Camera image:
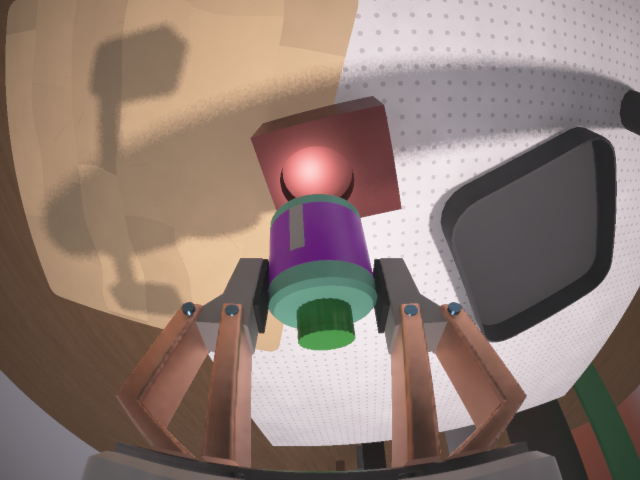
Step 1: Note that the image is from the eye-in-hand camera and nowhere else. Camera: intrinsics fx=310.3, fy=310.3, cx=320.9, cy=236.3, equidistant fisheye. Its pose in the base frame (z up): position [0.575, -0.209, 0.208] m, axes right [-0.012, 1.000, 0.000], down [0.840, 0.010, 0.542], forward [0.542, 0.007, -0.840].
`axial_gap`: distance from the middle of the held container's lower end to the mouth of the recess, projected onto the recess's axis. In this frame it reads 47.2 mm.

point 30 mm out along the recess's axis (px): (316, 205)
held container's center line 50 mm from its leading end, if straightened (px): (313, 303)
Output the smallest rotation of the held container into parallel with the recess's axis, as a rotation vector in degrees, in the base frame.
[5, -17, 0]
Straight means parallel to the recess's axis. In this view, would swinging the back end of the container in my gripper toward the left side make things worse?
No
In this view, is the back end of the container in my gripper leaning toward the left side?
No
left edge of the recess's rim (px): (280, 181)
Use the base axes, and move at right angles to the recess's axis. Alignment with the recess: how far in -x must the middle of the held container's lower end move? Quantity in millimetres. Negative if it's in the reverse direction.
1
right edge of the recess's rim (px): (354, 183)
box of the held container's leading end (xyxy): [274, 194, 355, 249]
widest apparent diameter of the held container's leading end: 81 px
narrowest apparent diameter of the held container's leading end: 55 px
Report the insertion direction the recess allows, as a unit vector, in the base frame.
[0.00, 0.00, -1.00]
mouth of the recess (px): (317, 181)
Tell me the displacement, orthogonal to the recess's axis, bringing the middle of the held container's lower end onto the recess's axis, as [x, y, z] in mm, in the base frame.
[-1.1, 0.2, 0.0]
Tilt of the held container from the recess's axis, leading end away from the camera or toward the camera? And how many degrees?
toward, 17°
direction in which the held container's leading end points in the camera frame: [-0.08, -0.76, 0.64]
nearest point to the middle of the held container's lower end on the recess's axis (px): (315, 222)
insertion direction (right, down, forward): [0.00, -0.54, 0.84]
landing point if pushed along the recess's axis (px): (316, 183)
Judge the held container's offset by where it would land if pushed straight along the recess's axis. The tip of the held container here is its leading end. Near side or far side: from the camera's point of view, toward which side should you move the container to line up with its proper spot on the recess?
Near side
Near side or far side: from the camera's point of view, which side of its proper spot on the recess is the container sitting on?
Far side
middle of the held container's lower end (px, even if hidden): (315, 224)
